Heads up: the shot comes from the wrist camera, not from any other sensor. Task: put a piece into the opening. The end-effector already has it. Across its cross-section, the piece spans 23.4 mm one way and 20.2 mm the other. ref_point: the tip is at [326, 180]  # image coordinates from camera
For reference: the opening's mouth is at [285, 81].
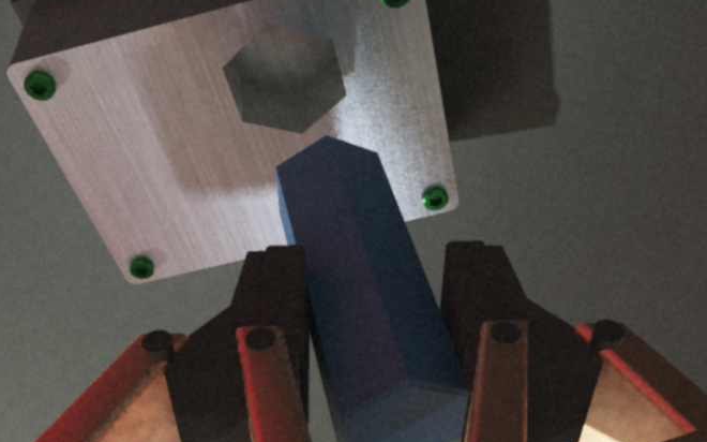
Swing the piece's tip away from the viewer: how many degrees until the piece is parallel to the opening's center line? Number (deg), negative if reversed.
+3
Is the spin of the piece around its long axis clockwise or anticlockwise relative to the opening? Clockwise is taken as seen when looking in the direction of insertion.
clockwise
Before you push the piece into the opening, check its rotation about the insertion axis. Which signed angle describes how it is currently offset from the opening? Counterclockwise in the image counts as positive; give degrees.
-12°
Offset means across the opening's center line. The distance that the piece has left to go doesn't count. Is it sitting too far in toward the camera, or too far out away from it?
Too far out away from it
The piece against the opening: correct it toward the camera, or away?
toward the camera
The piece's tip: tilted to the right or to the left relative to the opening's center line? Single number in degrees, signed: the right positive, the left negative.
-7
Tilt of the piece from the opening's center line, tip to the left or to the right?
left
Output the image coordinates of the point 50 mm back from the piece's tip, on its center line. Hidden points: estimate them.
[388, 374]
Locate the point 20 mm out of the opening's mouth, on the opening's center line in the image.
[290, 136]
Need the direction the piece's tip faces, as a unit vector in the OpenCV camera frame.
[-0.21, -0.73, 0.65]
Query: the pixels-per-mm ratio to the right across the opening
4.7
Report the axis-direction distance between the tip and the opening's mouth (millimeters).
23 mm
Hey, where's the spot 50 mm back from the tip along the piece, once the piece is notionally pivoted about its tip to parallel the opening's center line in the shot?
[350, 371]
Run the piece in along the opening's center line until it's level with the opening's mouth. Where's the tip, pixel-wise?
[318, 115]
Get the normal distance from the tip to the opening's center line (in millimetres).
11 mm
